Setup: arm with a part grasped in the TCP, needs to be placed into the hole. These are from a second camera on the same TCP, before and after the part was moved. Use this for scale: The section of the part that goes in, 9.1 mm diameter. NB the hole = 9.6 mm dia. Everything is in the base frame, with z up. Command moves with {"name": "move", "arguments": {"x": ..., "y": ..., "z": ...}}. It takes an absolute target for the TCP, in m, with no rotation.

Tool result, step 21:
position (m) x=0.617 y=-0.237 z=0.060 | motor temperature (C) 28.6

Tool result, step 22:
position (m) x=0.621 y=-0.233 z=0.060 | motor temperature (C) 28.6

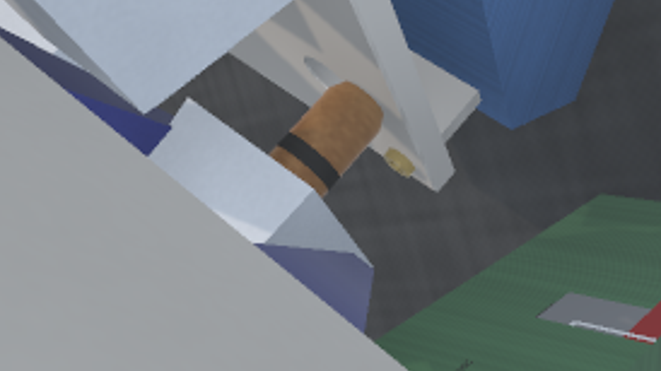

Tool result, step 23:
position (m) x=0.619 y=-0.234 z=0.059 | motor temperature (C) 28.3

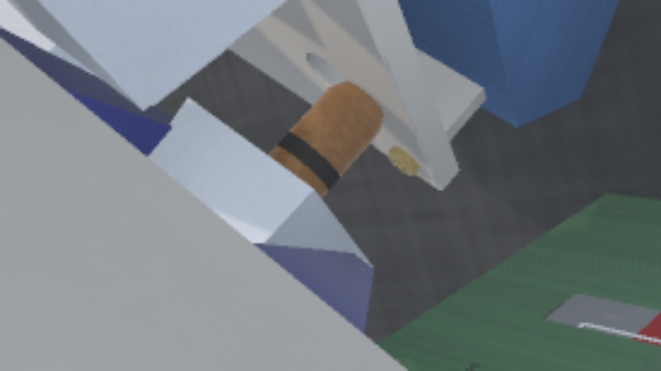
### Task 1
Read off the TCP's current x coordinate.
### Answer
0.619 m

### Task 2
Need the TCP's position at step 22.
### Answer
x=0.621 y=-0.233 z=0.060
